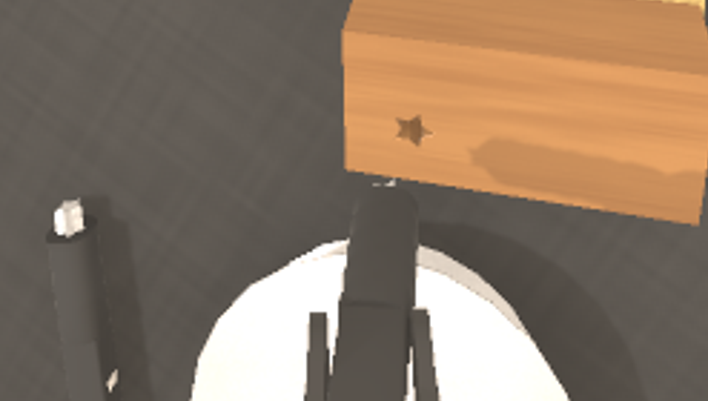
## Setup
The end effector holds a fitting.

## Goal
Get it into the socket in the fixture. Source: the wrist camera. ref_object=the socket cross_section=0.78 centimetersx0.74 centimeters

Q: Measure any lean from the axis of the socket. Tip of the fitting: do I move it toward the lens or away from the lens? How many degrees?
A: Toward the lens, 14°
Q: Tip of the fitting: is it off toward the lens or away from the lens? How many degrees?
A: Away from the lens, 14°
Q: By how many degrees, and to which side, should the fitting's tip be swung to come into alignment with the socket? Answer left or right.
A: 4 degrees, right
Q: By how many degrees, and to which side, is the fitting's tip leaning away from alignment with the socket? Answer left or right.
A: 4 degrees, left
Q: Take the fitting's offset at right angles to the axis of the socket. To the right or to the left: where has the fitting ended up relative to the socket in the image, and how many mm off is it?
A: To the left, 2.0 mm
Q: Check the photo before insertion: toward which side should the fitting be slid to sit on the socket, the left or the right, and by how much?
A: The right, 2.0 mm
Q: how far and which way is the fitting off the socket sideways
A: 2.0 mm left
